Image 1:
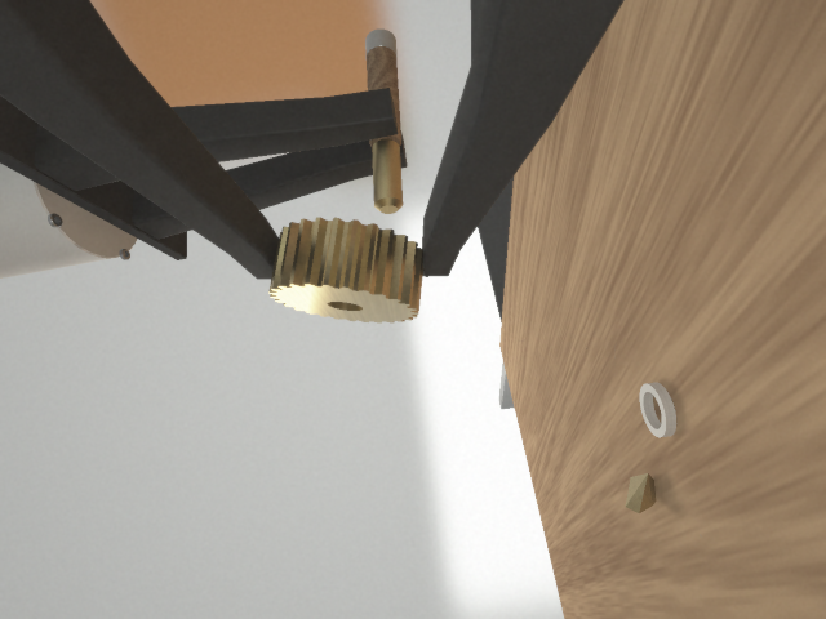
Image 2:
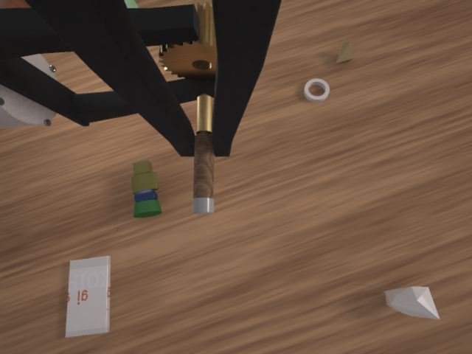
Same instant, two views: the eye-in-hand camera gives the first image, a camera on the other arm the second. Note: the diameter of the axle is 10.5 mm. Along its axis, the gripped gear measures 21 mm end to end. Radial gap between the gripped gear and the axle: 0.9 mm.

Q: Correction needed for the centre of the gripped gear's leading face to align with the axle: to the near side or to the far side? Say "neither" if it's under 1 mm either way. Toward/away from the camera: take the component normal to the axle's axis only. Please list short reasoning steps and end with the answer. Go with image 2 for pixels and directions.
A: Image 2: leading end at (202, 65), axle at (205, 96)
Image 1: leading end at (353, 248), axle at (388, 209)
Let g be the gap along the axis, d the offset away from image 2's camera, and s the offset to the right in image 2
s ≈ -2.2 mm
In image 2 it looks 18.4 mm out along the axis: 0.87 g - 0.49 d = 18.4
In image 1 it looks -13.2 mm across the axis (right is positive): 0.95 d + 0.3 s = -13.2
Solving: g = 13.7 mm, d = -13.2 mm
Answer: Far side

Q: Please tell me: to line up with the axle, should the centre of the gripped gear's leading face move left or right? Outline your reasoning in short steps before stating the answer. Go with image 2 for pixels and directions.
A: Leading end at (202, 65), axle at (205, 96)
Gap along the axis ≈ 13.7 mm
Pushed straight on, it lands at (201, 85)
Its miss has a component of 3.6 px left
Scale that way ≈ 1.61 px/mm
Offset = 3.6 / 1.61 = 2.2 mm
Answer: Right

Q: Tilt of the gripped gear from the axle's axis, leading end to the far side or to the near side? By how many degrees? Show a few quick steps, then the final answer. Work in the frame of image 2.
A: Leading end at (202, 65)
20 mm back along its center line: (202, 33)
If it were straight, that would be at (202, 37)
The difference has a component of 4.0 px to the near side
At about 1.18 px/mm, that's 4.0 / 1.18 = 3.4 mm
Its tail end leans asin(3.4 / 20) = 10° that way, so its leading end points to the far side
Answer: 10° to the far side

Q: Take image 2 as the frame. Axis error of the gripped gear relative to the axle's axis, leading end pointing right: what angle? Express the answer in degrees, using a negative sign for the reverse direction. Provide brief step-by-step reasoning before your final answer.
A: Leading end at (202, 65)
20 mm back along its center line: (202, 33)
If it were straight, that would be at (202, 37)
The difference has a component of 0.2 px left
At about 1.62 px/mm, that's 0.2 / 1.62 = 0.1 mm
Its tail end leans asin(0.1 / 20) = 0° that way
Answer: 0
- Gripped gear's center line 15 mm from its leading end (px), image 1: (347, 288)
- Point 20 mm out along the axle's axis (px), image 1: (391, 261)
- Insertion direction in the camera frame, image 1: [-0.06, -0.96, 0.27]
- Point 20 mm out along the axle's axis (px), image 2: (205, 69)
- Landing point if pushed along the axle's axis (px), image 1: (352, 213)

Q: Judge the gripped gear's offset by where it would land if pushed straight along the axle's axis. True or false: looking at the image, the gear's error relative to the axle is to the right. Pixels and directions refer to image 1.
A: False

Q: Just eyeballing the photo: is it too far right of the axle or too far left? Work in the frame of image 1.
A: It's too far left.
